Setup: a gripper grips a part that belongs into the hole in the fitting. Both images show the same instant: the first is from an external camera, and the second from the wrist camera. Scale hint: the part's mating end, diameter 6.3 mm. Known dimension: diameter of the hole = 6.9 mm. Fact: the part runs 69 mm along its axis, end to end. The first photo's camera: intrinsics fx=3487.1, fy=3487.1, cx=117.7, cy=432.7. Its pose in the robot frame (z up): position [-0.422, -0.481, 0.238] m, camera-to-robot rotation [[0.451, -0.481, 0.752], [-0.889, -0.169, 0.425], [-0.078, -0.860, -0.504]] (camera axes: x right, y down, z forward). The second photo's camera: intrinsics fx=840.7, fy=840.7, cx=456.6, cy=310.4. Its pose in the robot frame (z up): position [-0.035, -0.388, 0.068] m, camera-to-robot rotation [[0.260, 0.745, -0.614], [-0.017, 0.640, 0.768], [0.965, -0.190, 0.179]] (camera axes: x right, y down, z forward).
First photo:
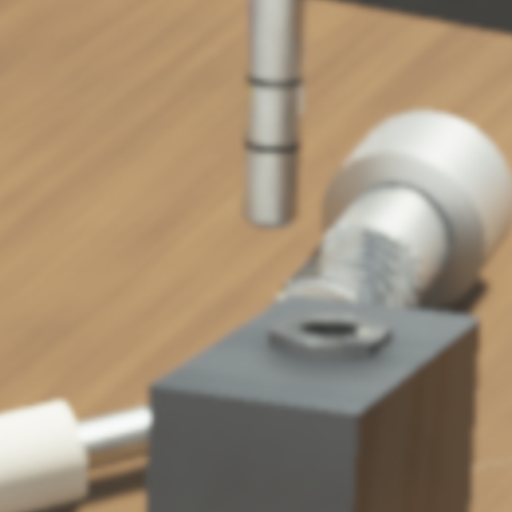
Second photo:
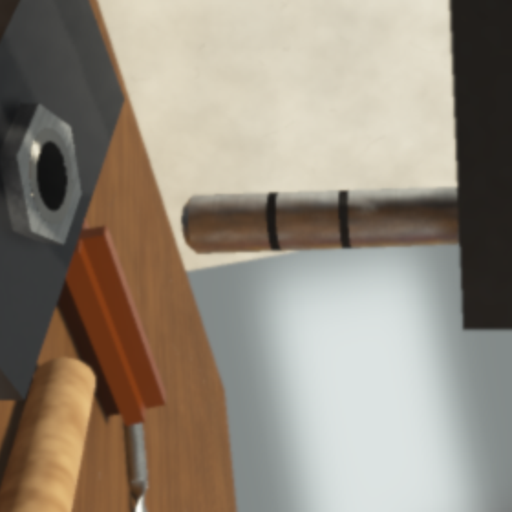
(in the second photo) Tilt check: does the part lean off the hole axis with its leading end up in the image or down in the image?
Down
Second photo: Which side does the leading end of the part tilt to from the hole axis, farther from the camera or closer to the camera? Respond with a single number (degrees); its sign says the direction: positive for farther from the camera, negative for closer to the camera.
-1
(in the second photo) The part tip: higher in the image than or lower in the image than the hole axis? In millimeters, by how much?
Lower, 5 mm
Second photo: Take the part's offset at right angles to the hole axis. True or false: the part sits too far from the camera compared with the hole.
True
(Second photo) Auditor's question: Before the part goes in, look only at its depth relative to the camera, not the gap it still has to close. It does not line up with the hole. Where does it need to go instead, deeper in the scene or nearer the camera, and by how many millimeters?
Nearer the camera, 6 mm
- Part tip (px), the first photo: (270, 223)
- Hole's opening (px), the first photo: (329, 329)
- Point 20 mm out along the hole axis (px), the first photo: (336, 156)
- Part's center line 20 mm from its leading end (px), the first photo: (276, 51)
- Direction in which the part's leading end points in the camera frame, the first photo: [-0.02, 0.94, 0.35]
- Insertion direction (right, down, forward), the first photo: [-0.02, 0.96, 0.29]
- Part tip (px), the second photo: (187, 224)
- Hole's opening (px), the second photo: (51, 176)
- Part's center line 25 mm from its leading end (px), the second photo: (419, 216)
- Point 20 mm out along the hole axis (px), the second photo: (254, 180)
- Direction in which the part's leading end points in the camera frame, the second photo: [-1.00, 0.04, -0.05]
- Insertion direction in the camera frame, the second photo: [-1.00, -0.01, -0.03]
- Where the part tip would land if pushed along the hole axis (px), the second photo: (77, 223)
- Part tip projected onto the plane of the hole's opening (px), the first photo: (266, 322)
